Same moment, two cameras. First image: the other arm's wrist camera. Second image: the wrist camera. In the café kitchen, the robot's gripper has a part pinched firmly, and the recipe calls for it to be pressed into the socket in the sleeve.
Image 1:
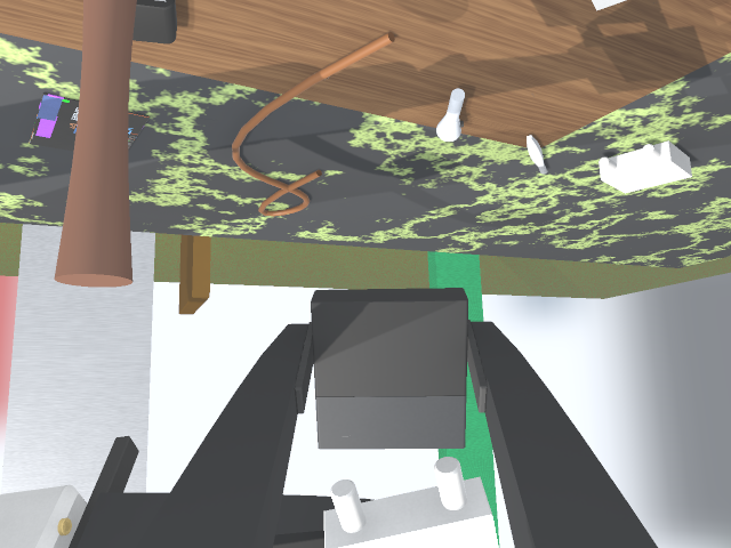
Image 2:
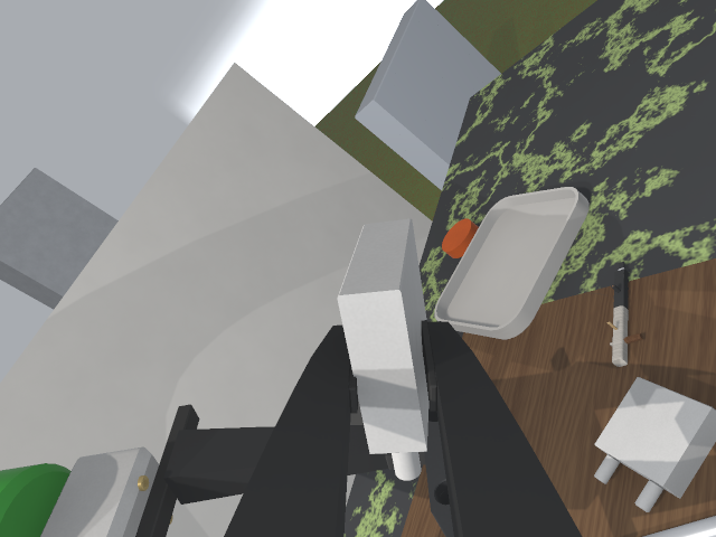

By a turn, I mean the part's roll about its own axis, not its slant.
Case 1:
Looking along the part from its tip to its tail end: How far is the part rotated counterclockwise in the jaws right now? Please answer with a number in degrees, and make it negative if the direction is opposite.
6
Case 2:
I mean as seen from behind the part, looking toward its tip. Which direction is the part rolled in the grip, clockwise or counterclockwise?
clockwise
